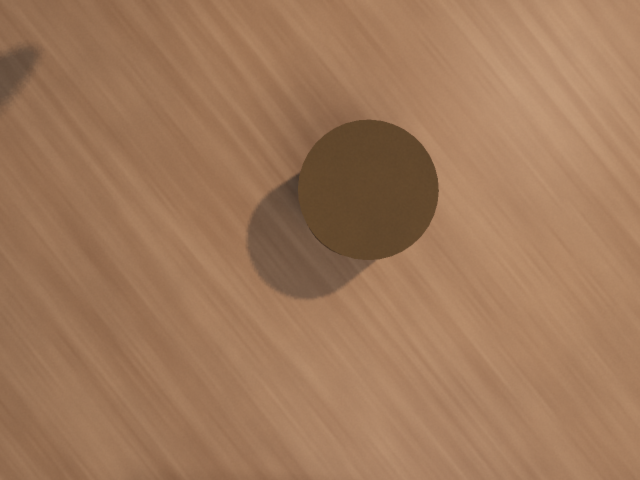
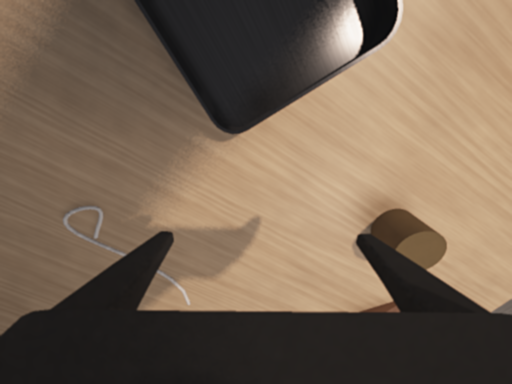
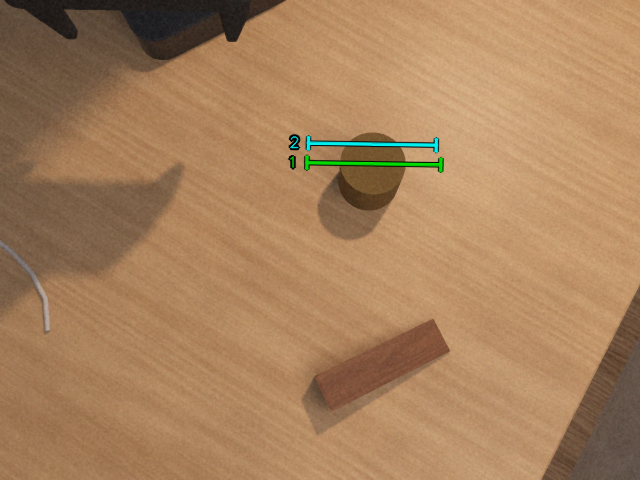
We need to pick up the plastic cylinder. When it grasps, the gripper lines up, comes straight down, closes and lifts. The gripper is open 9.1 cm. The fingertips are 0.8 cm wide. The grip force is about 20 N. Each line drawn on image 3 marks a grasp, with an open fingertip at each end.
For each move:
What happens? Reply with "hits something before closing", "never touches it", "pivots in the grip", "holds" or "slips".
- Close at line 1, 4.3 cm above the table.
never touches it
